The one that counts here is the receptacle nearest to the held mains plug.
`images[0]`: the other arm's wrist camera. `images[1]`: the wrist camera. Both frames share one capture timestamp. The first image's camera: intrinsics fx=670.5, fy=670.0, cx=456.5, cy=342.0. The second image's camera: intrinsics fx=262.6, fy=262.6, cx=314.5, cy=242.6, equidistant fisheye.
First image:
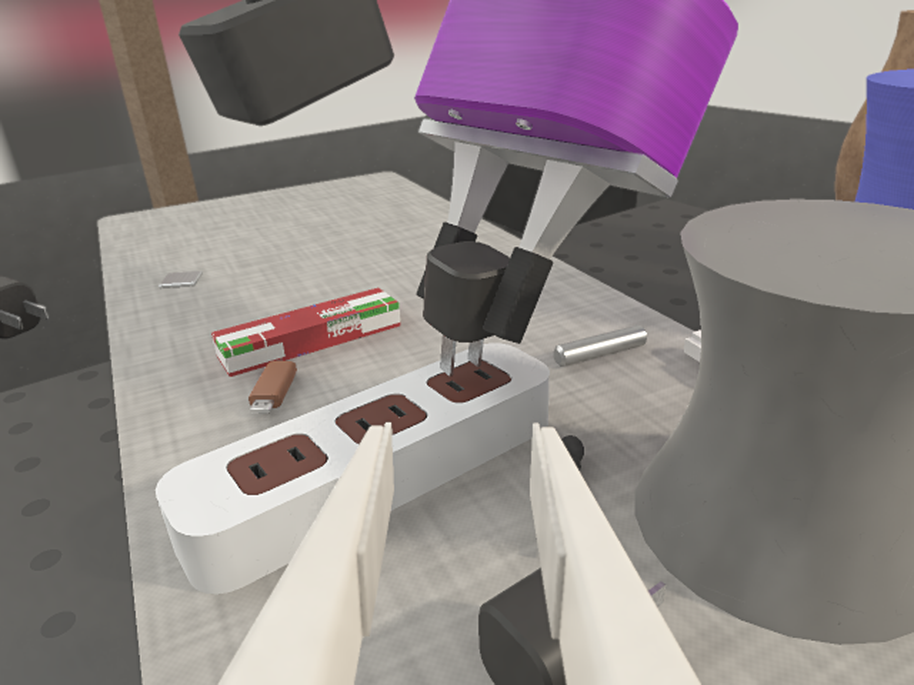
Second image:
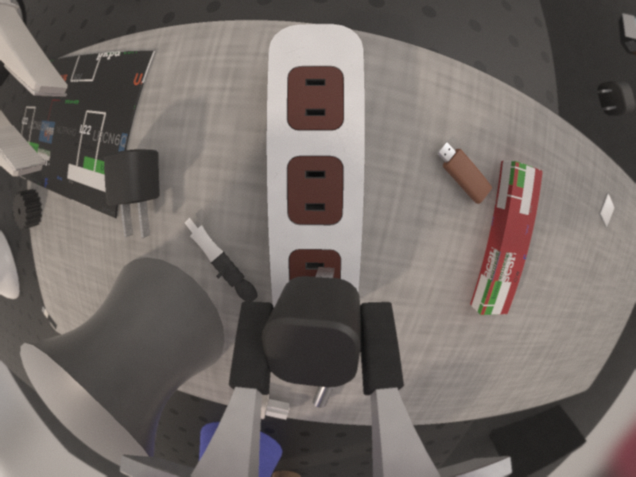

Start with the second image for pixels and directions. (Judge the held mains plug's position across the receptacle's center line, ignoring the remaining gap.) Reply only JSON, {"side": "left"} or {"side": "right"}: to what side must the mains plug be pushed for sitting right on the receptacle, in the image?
{"side": "left"}
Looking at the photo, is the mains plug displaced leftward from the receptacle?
No
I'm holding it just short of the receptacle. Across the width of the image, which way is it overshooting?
To the right.
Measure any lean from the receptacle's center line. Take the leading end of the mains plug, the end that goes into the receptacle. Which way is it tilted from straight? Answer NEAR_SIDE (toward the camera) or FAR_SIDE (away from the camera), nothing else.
NEAR_SIDE
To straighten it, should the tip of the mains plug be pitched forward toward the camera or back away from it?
The tip should be pitched back away from the camera.
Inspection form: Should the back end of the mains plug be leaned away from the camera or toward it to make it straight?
The back end should be leaned 4° toward the camera.
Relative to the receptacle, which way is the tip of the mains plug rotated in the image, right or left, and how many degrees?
Right, 6 degrees
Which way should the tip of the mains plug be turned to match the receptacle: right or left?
Left
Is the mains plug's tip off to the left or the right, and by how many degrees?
The right, 6°
